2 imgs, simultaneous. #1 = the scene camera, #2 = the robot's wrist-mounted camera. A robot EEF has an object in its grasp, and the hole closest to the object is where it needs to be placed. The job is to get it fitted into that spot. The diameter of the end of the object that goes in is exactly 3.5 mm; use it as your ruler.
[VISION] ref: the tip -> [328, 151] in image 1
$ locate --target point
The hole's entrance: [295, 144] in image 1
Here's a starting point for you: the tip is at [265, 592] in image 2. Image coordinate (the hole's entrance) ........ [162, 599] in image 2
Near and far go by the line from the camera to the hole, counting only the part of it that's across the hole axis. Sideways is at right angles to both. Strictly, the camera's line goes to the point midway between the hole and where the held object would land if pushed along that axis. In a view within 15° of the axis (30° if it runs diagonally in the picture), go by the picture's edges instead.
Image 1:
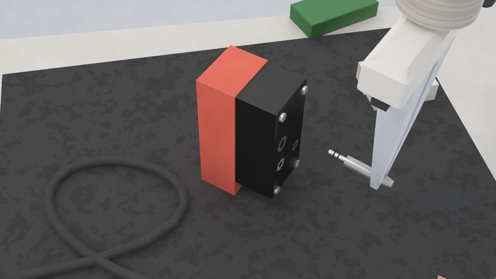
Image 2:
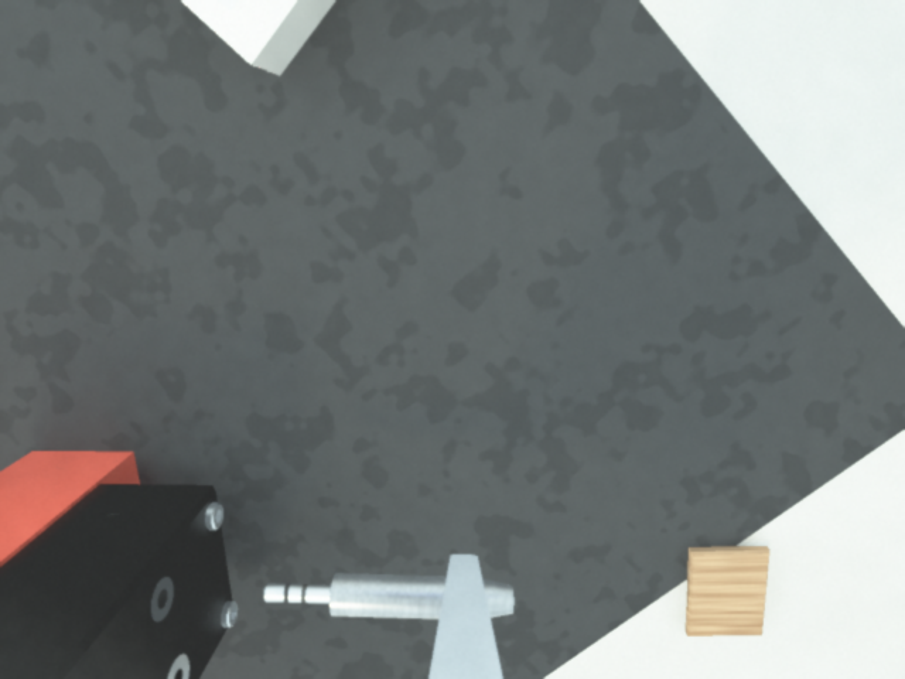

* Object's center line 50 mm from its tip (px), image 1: [392, 184]
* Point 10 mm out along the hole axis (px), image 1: [307, 150]
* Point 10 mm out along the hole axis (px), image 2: [208, 600]
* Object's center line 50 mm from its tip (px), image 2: [512, 599]
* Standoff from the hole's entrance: 24 mm
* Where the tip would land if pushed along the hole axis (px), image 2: [151, 589]
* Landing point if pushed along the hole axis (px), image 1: [298, 137]

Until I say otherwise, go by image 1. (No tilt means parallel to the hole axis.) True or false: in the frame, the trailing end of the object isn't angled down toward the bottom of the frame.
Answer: False

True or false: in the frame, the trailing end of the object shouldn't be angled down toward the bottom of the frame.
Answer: True

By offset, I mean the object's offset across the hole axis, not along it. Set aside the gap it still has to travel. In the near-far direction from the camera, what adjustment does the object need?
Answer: Move it nearer the camera.

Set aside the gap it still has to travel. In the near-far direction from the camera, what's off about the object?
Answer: It's too far from the camera.

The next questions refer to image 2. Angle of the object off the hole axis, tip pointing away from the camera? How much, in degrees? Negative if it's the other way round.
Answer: -3.5

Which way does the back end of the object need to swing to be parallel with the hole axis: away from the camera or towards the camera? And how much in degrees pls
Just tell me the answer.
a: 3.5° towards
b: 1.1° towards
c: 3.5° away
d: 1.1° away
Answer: a
